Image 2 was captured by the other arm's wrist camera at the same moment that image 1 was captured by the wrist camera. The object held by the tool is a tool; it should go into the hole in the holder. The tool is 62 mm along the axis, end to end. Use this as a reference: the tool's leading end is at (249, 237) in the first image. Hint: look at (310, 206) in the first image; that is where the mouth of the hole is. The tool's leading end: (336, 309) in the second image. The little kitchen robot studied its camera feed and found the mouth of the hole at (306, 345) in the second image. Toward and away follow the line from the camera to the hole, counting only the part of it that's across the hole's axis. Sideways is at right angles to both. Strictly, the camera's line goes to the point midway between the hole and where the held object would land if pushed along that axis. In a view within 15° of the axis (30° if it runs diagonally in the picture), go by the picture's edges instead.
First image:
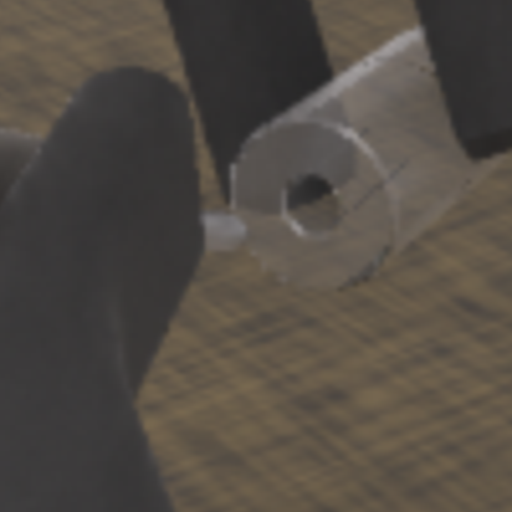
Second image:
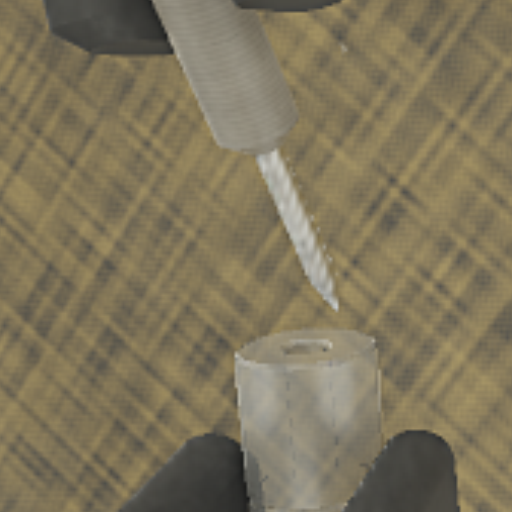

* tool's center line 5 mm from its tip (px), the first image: (218, 231)
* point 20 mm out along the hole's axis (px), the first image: (168, 316)
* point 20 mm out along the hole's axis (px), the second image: (288, 137)
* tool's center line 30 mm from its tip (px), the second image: (214, 27)
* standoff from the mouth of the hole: 3.6 mm
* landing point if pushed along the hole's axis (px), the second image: (339, 345)
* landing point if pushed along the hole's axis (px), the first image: (273, 219)

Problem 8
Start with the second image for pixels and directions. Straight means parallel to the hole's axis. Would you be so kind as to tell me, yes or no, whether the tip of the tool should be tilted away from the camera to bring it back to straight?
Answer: No

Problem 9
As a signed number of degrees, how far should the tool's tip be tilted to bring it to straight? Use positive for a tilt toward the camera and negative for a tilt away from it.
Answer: +19°

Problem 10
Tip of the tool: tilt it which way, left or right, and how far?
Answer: 15° to the left

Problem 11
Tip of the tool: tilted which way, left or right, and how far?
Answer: 15° to the right

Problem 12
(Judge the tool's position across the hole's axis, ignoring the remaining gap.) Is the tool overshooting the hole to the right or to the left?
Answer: right

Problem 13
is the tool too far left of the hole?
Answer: no

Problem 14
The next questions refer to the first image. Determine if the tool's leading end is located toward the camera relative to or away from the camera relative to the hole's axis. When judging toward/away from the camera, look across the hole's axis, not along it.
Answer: away

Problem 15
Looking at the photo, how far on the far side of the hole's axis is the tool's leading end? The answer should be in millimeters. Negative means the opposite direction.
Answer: 3.0

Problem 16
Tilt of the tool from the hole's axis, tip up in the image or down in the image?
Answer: down
